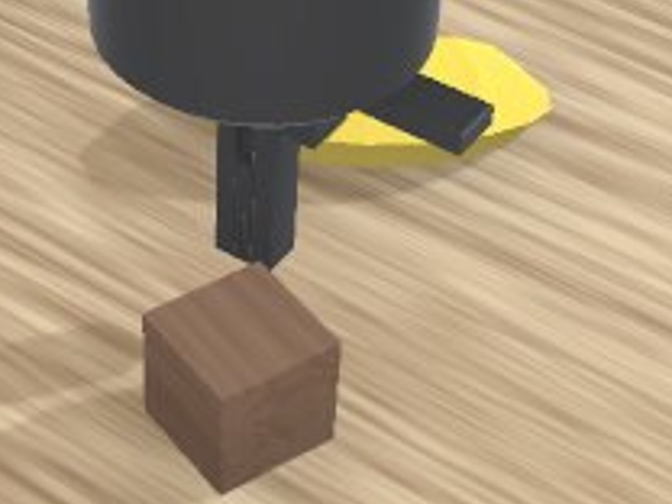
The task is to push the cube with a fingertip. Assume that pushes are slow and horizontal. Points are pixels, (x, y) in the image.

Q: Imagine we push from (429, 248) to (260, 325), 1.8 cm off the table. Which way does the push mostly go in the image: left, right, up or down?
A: left

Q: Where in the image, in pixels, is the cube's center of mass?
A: (240, 377)

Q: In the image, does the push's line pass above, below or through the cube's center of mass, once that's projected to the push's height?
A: Above it

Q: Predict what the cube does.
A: It slides, and turns counterclockwise by about 20° (seen from above).
